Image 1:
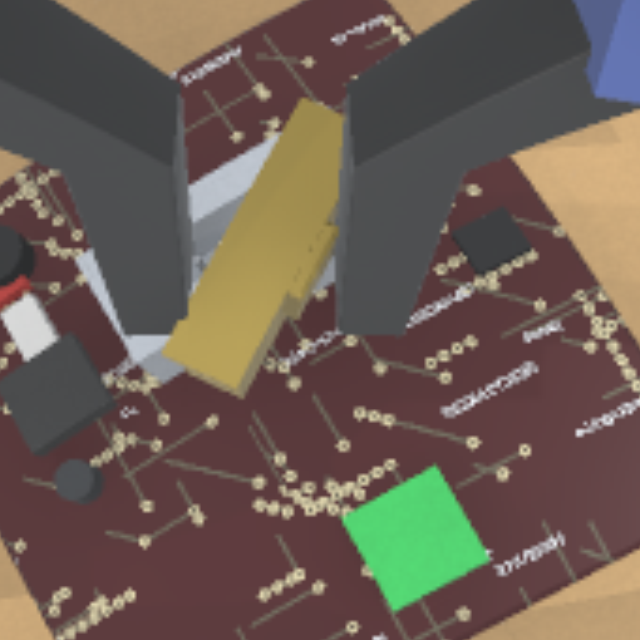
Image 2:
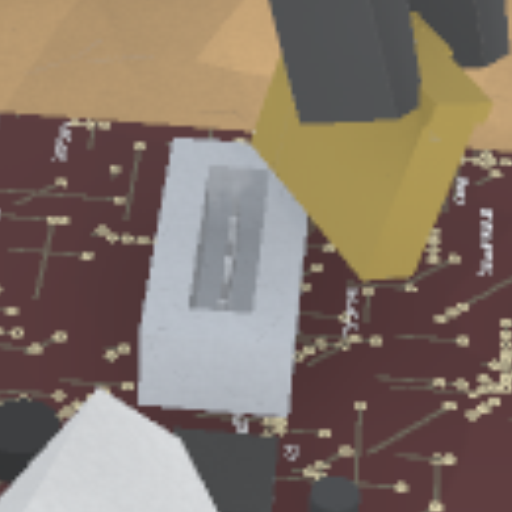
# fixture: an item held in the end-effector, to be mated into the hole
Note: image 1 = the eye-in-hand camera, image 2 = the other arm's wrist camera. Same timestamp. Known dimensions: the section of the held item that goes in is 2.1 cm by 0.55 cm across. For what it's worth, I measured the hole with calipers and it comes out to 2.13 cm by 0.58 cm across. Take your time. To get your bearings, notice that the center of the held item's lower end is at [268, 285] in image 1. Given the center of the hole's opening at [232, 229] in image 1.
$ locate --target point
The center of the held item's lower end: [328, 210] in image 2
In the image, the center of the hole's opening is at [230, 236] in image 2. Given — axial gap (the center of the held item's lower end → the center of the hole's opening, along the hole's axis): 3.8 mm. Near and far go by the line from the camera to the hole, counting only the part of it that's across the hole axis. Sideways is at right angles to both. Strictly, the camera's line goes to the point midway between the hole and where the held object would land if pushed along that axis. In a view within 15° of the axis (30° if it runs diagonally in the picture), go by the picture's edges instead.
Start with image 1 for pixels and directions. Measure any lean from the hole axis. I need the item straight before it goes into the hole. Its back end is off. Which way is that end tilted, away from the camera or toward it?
Toward the camera.

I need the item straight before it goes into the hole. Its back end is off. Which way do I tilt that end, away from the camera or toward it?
Away from the camera.

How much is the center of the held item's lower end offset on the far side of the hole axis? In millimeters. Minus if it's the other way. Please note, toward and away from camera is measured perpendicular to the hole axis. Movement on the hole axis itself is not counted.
-8.8

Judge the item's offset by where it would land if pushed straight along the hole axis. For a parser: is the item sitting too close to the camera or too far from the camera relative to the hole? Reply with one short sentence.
It is too close to the camera.

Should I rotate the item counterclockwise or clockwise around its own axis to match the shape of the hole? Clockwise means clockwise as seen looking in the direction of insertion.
clockwise

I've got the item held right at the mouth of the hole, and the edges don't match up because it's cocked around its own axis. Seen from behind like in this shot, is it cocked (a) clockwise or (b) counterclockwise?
b

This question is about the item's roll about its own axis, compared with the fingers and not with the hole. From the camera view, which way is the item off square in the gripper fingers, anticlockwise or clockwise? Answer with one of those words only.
clockwise

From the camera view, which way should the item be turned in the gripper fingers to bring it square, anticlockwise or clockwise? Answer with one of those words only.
anticlockwise

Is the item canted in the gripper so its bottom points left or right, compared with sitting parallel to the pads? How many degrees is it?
0°

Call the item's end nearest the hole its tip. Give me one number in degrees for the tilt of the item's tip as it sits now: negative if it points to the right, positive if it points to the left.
+6°
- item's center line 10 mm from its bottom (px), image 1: [268, 262]
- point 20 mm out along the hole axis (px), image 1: [170, 139]
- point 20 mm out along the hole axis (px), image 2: [239, 51]
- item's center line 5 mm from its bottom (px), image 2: [345, 165]
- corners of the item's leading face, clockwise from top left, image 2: [248, 146], [297, 143], [411, 278], [361, 283]
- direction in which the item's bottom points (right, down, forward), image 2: [-0.26, 0.71, 0.65]
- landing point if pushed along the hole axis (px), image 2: [325, 244]
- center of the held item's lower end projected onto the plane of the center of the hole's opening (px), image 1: [276, 299]

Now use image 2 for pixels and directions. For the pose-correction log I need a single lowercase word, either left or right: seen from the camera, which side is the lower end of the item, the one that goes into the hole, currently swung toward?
left

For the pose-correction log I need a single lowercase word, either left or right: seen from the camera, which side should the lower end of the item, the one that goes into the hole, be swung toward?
right

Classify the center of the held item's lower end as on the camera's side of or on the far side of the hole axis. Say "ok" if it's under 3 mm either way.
ok
